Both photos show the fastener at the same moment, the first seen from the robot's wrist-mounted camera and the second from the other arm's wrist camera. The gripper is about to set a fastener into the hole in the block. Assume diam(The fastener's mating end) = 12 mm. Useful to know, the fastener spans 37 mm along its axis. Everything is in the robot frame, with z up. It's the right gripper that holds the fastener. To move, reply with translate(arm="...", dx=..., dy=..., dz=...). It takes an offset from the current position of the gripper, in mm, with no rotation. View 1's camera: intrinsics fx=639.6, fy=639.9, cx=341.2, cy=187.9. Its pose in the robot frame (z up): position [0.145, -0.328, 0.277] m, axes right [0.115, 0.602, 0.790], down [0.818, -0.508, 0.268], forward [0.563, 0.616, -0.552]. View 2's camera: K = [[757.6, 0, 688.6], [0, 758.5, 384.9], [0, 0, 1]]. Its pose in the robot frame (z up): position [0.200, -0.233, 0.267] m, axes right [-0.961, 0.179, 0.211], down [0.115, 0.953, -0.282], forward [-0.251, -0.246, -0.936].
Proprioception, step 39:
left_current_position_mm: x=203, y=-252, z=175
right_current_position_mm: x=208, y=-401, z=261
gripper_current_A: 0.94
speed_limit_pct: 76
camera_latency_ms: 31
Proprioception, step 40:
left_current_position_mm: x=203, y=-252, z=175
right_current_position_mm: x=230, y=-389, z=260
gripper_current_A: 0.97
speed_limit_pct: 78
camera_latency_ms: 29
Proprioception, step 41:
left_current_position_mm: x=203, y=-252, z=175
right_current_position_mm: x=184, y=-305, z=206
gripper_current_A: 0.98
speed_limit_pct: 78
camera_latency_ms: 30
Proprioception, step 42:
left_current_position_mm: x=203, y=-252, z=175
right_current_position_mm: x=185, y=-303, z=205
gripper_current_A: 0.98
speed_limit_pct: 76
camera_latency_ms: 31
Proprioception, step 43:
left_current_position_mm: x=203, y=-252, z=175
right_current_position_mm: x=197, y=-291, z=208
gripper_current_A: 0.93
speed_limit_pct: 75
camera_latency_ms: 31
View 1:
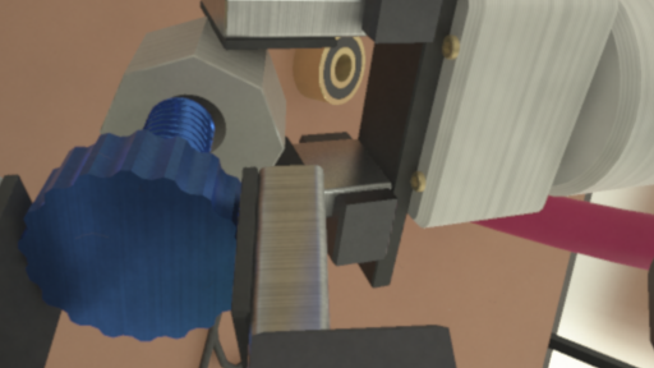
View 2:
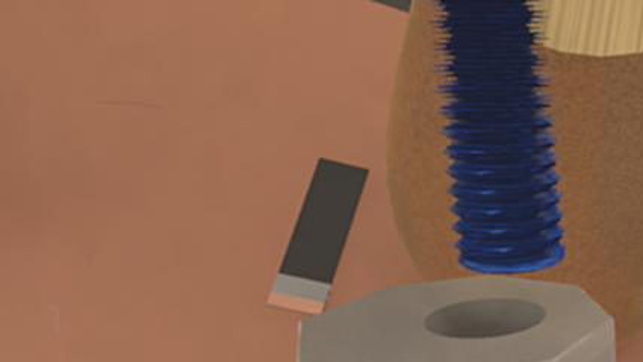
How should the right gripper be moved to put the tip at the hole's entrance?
translate(arm="right", dx=4, dy=5, dz=-4)
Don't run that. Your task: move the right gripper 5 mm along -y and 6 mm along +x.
translate(arm="right", dx=6, dy=-5, dz=0)
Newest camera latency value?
31 ms
